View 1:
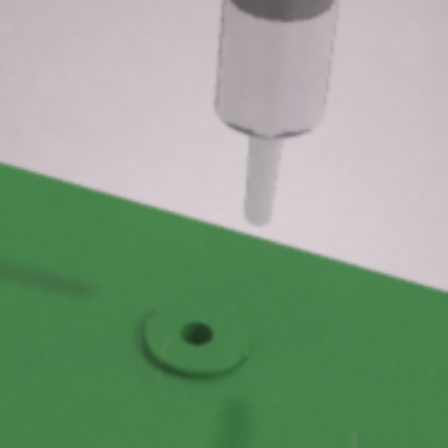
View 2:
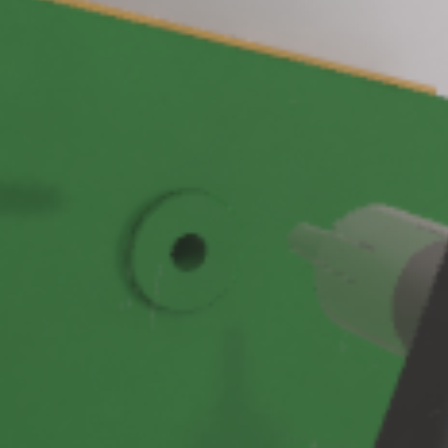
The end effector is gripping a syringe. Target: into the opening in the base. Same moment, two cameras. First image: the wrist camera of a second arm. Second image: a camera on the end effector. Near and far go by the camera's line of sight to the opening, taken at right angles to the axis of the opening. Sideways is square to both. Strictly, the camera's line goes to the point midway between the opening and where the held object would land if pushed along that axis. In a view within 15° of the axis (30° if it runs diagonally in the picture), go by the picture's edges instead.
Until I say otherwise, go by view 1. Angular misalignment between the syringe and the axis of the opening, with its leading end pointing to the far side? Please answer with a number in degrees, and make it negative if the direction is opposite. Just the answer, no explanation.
-1

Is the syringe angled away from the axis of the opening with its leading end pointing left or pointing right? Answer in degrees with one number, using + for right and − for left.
1

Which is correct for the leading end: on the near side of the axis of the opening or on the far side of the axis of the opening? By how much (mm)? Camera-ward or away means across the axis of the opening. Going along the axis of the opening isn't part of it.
Far side, 4.9 mm

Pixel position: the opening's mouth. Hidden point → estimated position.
(196, 333)

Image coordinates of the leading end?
(257, 217)

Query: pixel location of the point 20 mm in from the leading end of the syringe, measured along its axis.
(270, 95)

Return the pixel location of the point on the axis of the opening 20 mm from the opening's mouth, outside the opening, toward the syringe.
(206, 228)

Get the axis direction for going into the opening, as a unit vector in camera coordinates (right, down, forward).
[0.01, 0.73, 0.69]

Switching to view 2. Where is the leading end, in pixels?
(302, 239)

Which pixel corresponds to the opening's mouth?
(188, 252)

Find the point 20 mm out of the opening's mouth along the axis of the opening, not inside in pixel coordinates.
(254, 288)

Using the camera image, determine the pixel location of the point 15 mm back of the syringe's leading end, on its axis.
(359, 263)

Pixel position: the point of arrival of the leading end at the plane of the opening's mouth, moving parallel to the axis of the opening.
(237, 209)

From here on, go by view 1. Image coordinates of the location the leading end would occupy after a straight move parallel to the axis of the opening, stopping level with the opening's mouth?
(245, 316)

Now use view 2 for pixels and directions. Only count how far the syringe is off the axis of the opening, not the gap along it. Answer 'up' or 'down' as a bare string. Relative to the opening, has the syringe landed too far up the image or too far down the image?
up

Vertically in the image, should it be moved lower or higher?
Lower
